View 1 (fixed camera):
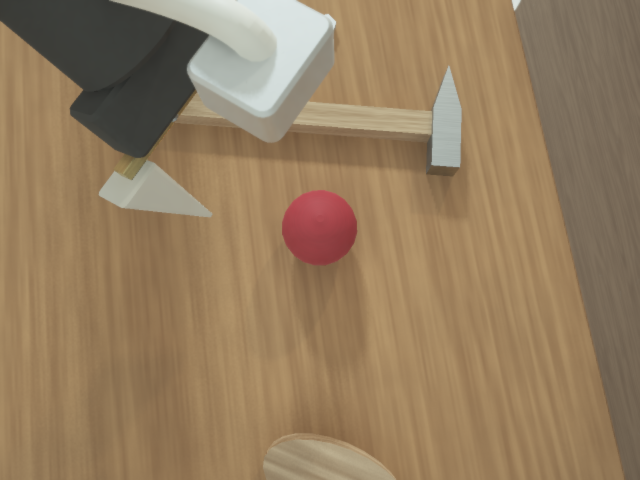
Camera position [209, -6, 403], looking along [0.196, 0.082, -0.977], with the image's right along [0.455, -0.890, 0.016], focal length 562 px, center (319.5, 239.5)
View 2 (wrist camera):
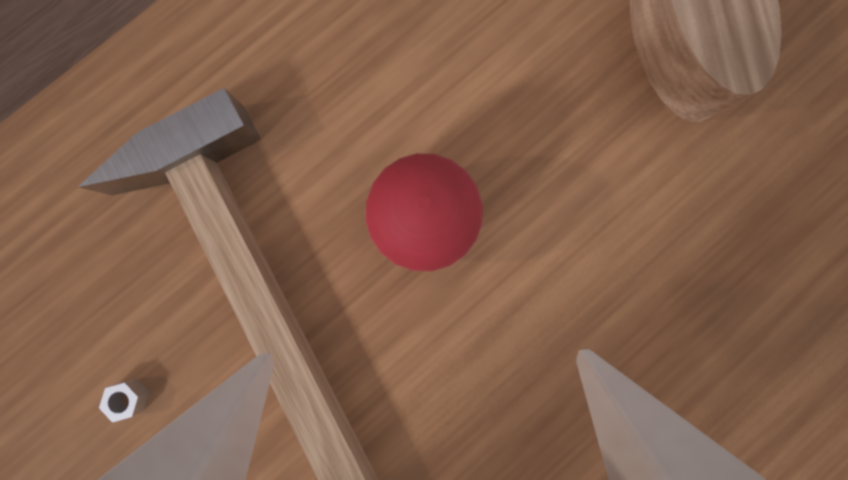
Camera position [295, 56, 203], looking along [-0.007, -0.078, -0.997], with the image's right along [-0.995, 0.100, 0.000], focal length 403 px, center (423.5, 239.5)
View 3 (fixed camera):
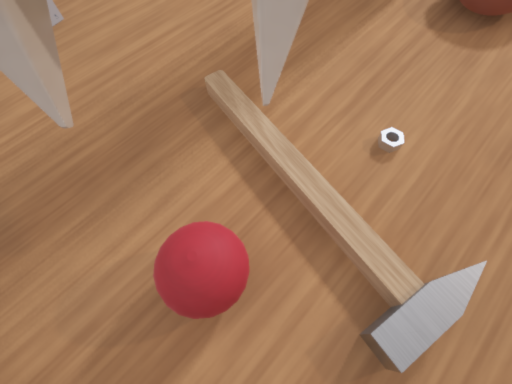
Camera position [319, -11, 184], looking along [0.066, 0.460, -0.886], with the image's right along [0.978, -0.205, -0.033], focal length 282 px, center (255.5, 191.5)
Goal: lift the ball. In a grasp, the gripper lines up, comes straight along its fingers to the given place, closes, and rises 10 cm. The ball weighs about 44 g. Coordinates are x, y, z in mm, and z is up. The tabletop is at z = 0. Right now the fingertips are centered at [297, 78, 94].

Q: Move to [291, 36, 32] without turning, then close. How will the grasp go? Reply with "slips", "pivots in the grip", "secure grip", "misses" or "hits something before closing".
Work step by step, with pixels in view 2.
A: Open fingertips: [332, 226] and [522, 223]
Their height above the table: 32 mm
Way in: clear.
The fingers overlap it by 17 mm from their tips.
Width at the pads: 47 mm
Once gripped, the pads press on it about 20° from head-on.
Weight: about 44 g
Center of mass: [424, 212]
The pads can hold that.
Answer: secure grip

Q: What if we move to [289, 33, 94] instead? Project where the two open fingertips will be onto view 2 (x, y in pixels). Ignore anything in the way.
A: [290, 186] and [585, 183]

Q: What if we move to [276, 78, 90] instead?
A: [353, 347] and [647, 343]

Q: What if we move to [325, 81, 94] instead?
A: [167, 378] and [474, 375]

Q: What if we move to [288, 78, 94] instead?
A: [305, 354] and [609, 351]

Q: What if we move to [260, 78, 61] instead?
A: [413, 326] and [645, 323]

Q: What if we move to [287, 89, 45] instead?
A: [347, 356] and [557, 353]

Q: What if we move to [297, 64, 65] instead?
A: [302, 296] and [539, 294]
